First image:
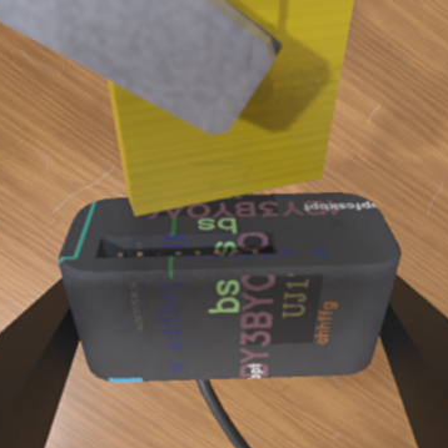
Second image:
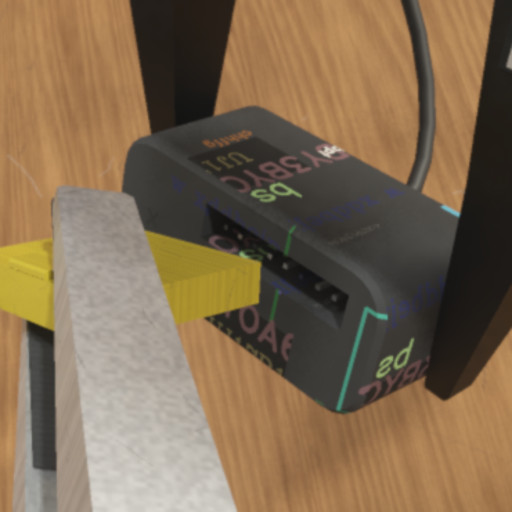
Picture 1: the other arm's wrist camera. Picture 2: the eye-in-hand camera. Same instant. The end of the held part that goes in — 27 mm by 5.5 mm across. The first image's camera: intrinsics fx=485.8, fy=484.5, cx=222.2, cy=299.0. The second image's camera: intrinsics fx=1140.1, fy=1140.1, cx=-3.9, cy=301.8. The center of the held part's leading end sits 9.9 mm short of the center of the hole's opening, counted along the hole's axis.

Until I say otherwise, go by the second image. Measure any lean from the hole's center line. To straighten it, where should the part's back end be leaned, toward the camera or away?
It should be leaned away from the camera.

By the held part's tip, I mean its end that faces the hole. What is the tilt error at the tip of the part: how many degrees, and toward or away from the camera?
5° away from the camera

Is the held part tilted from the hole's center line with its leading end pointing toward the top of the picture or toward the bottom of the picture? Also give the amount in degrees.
down, 6°

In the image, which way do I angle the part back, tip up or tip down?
Tip up

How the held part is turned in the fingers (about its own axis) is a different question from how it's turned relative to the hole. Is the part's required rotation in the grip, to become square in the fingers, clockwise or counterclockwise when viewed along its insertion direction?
Clockwise

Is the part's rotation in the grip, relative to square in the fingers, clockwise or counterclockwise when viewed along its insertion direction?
Counterclockwise

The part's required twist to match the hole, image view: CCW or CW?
CW

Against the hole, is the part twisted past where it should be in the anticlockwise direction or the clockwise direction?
anticlockwise

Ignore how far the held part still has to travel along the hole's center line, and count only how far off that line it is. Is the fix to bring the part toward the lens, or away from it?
Toward the lens, 4 mm.

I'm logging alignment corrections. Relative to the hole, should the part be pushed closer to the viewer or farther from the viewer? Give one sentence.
It should be pushed closer to the viewer.
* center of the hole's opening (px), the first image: [187, 244]
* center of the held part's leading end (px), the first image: [226, 186]
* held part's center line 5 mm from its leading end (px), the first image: [226, 155]
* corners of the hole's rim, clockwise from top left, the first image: [101, 236], [273, 232], [278, 253], [94, 258]
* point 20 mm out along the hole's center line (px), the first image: [178, 114]
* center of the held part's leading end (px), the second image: [187, 260]
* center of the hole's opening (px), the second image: [269, 264]
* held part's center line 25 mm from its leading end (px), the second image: [43, 293]
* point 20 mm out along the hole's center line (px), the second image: [160, 306]
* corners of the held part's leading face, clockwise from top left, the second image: [124, 224], [262, 261], [260, 302], [123, 260]
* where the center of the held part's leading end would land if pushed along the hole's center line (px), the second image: [240, 241]
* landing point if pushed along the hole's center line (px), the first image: [226, 245]
